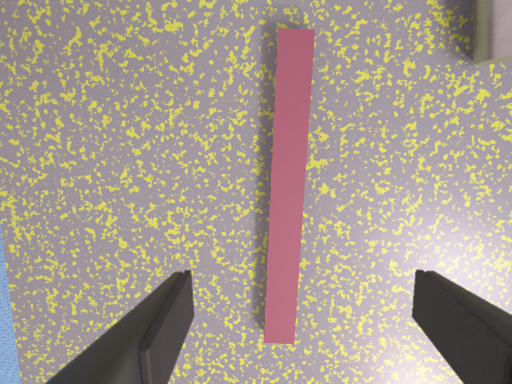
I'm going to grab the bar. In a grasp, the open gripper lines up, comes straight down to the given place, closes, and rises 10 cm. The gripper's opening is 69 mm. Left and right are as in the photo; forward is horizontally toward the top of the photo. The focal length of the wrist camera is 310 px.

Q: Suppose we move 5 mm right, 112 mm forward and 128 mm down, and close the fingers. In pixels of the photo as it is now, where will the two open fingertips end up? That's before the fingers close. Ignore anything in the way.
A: (239, 35) and (346, 31)

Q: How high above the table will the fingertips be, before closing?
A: 3 mm

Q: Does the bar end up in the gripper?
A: Yes

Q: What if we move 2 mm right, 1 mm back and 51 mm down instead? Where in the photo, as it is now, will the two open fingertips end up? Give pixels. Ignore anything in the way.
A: (223, 239) and (367, 238)

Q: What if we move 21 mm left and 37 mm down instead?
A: (165, 248) and (323, 247)

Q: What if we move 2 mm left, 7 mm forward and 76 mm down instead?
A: (220, 211) and (346, 209)

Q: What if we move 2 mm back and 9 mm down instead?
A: (199, 286) and (400, 286)
